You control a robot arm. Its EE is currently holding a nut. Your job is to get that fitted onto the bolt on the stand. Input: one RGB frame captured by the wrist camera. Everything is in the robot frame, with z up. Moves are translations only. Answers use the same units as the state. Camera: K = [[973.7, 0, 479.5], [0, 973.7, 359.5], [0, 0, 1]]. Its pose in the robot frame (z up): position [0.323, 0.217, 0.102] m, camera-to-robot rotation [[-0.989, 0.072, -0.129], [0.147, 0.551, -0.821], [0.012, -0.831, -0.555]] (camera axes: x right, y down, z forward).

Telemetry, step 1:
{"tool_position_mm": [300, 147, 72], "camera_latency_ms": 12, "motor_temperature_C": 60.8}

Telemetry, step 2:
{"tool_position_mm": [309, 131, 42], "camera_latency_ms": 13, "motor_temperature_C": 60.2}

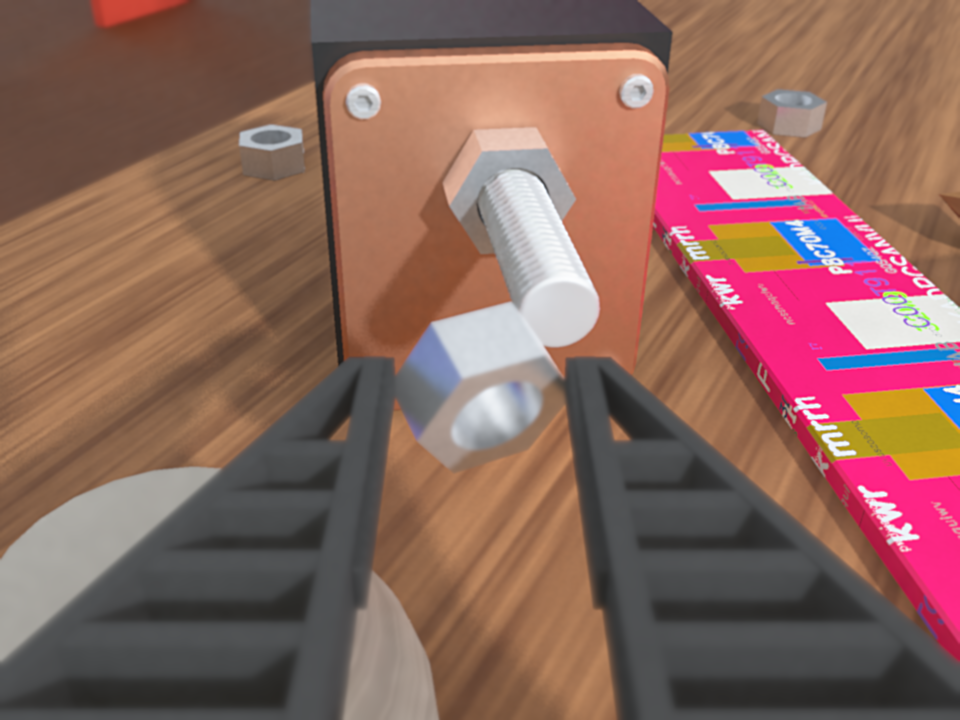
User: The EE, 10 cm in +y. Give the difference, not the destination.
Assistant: [0, 100, 0]
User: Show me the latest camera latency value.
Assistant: 13 ms
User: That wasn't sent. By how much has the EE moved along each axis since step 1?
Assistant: [9, -16, -30]
